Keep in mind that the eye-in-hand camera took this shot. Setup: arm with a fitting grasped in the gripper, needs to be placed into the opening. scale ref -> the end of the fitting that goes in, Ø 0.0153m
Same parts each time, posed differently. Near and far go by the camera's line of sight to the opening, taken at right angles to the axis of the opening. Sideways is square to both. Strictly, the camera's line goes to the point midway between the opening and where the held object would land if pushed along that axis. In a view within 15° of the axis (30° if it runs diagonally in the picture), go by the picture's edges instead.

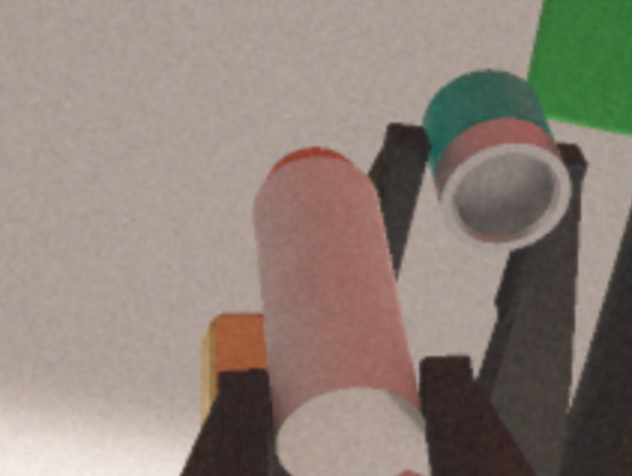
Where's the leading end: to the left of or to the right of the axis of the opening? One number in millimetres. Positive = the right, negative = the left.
-29.8

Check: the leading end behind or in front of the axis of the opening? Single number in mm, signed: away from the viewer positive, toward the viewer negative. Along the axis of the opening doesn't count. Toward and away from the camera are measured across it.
-12.2

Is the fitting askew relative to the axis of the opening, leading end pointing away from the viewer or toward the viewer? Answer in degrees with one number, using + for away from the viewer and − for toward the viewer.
-2
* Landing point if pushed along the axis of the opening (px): (311, 183)

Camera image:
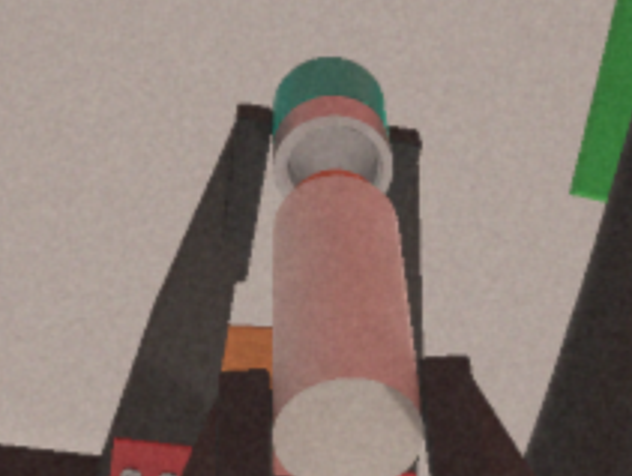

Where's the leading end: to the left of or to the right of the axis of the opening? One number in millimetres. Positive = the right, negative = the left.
-0.3

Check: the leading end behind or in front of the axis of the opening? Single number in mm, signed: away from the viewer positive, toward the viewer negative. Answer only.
-6.5

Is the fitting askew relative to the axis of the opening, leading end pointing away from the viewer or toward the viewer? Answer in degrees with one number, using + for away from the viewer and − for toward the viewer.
0
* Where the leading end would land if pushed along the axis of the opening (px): (329, 137)

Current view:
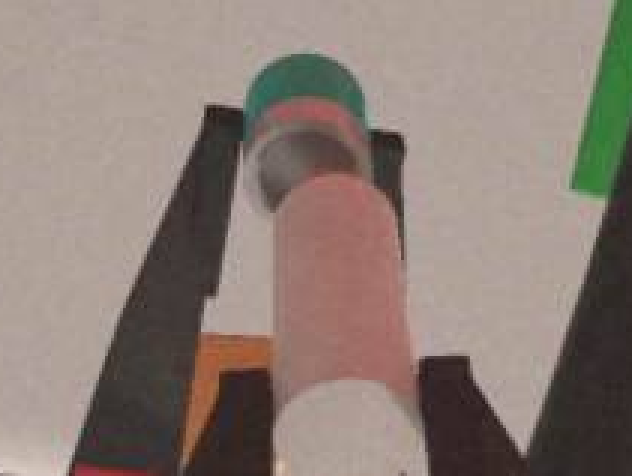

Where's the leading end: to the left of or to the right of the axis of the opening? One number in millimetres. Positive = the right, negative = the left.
3.8

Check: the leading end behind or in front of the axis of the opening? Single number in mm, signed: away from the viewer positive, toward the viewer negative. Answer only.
3.0

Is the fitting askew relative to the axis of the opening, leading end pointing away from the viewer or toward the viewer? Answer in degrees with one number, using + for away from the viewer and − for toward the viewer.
0
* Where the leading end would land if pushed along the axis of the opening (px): (332, 192)

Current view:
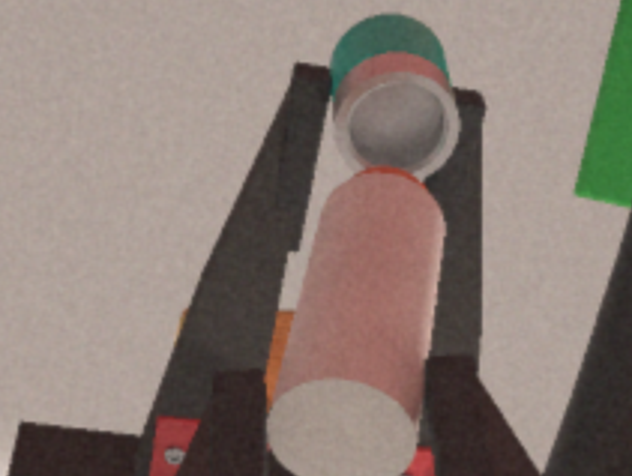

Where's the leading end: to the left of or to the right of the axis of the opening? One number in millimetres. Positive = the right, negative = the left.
-3.4

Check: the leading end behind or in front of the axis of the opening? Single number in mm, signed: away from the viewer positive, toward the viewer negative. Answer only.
2.7
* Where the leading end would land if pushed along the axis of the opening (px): (378, 146)

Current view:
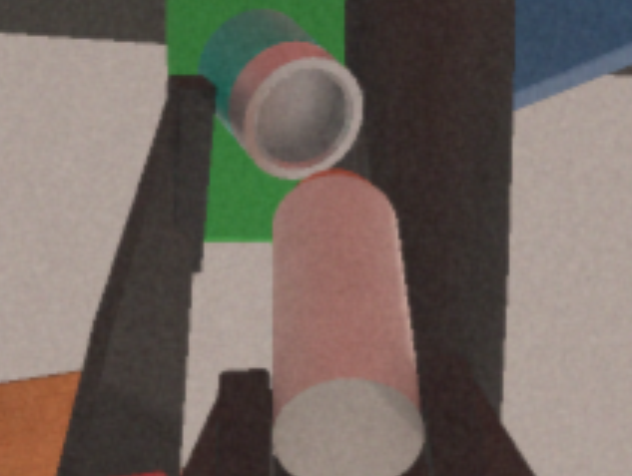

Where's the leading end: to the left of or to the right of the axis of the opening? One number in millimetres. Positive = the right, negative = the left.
-6.3

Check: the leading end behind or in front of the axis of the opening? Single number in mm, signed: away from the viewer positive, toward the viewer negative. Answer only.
6.7
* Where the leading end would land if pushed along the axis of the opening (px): (299, 170)

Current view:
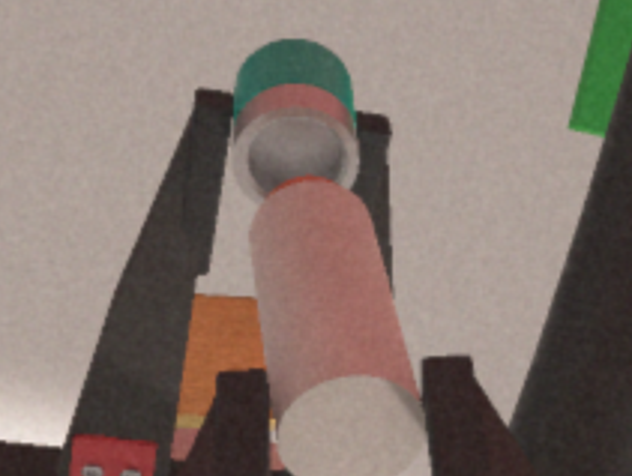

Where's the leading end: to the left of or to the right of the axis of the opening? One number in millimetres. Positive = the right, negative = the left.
1.6

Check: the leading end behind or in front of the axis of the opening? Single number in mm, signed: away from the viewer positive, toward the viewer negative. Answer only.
1.8

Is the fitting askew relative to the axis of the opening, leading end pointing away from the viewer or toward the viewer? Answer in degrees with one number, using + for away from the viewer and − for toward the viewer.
4
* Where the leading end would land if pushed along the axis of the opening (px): (305, 171)

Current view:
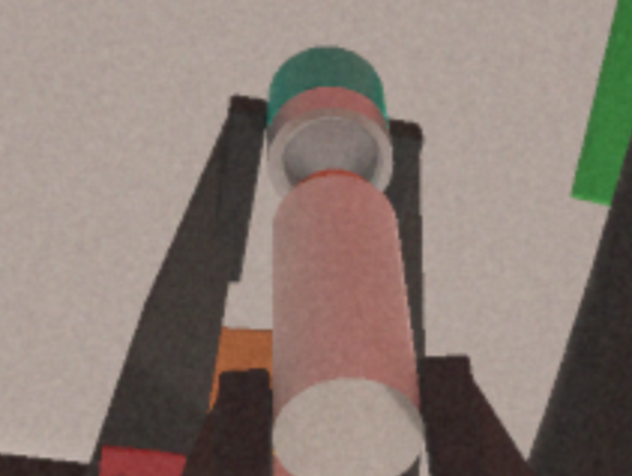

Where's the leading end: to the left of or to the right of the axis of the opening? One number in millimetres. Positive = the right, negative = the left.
0.0

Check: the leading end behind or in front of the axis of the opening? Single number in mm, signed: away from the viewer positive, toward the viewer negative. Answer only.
0.0

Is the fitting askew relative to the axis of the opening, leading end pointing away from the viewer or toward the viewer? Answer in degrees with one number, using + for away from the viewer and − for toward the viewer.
0
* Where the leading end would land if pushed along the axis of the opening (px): (330, 164)
